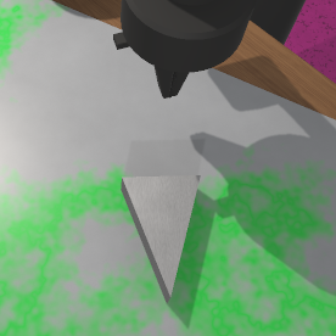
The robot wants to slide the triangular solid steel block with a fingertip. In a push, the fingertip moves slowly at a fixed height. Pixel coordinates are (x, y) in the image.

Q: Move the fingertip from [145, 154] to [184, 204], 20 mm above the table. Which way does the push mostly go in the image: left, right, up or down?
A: down

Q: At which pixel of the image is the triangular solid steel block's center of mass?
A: [162, 219]

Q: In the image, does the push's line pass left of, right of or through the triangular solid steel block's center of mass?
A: Right of it

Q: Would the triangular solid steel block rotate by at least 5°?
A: Yes
